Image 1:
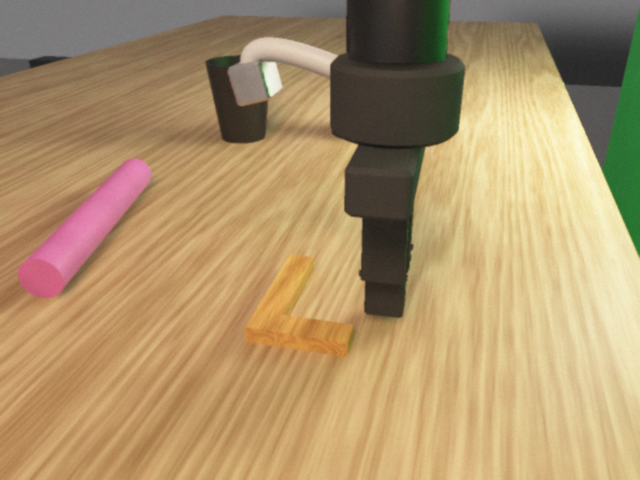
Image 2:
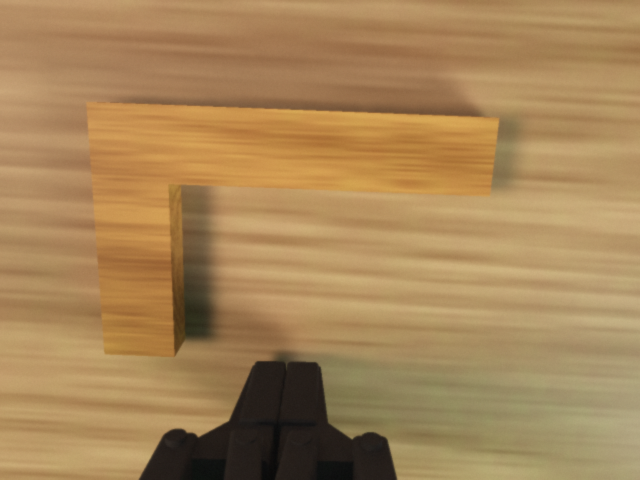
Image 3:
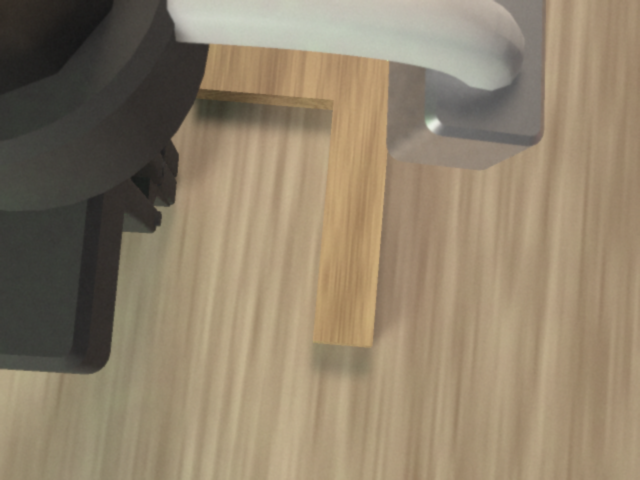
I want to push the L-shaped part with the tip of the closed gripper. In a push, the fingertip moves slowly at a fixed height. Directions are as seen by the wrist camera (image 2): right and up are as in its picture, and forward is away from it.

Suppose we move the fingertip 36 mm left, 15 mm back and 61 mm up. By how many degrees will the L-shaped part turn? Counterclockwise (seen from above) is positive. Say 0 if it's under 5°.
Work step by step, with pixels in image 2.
The push goes from [286, 401] to [143, 184].
In image 2, it goes mostly up.
The center of mass is at [242, 188].
The push's line passes left of the center of mass.
Pushing up, left of the center of mass, turns it clockwise.
Answer: -29
